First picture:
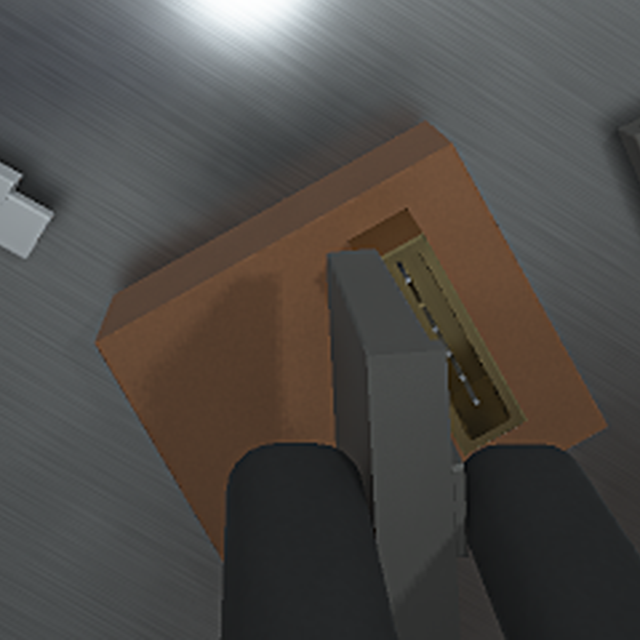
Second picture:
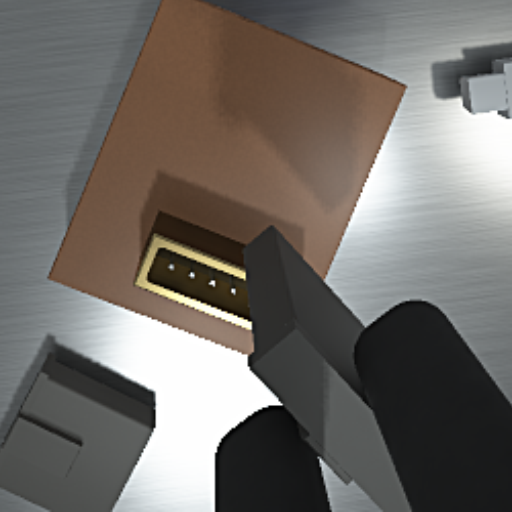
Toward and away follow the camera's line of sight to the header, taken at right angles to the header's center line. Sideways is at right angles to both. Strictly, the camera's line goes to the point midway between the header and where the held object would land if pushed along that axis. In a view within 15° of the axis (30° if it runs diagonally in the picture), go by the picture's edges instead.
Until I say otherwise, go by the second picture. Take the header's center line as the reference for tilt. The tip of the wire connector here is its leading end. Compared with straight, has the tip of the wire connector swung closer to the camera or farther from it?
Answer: closer
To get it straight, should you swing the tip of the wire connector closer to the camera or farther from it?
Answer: farther
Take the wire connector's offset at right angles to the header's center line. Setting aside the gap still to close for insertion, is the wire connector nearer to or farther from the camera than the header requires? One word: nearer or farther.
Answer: nearer
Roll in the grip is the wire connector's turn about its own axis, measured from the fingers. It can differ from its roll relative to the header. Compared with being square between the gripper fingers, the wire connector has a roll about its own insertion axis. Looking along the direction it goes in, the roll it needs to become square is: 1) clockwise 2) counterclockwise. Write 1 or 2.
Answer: 1
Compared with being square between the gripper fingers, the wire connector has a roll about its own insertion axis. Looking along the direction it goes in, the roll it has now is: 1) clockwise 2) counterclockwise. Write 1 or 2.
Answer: 2
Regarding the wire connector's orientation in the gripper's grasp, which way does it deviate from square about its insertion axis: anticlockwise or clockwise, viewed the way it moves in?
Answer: Anticlockwise
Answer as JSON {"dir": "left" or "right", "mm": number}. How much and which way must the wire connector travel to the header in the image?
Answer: {"dir": "left", "mm": 15.2}
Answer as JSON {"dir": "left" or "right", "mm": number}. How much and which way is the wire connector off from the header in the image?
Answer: {"dir": "right", "mm": 15.2}
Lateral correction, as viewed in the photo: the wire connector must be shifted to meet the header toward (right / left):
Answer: Left
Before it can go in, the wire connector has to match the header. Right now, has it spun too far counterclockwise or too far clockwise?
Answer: clockwise
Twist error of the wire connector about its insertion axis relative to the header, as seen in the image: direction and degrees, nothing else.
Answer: clockwise 26.3°
